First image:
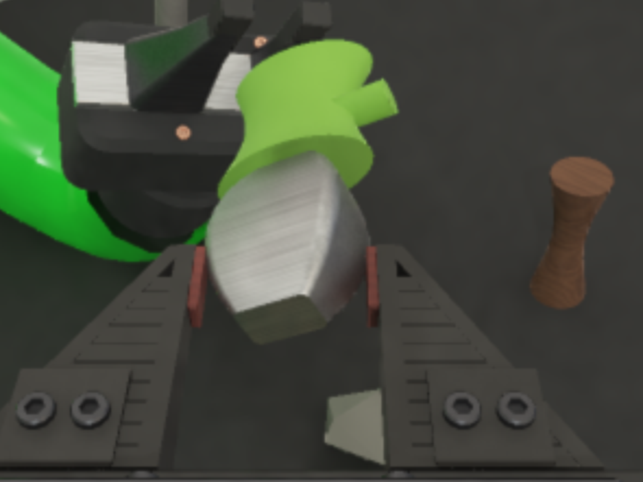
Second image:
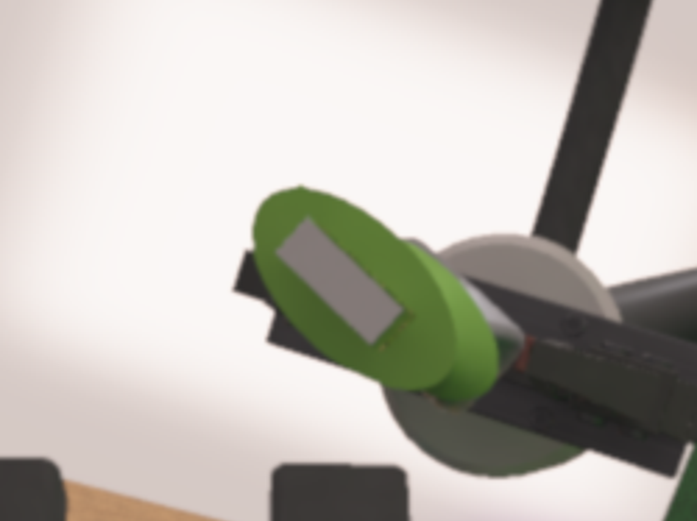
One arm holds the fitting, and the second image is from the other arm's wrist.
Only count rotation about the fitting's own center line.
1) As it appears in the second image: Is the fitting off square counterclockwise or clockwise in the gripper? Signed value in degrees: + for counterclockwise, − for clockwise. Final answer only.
-25
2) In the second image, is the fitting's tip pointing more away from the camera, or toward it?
toward
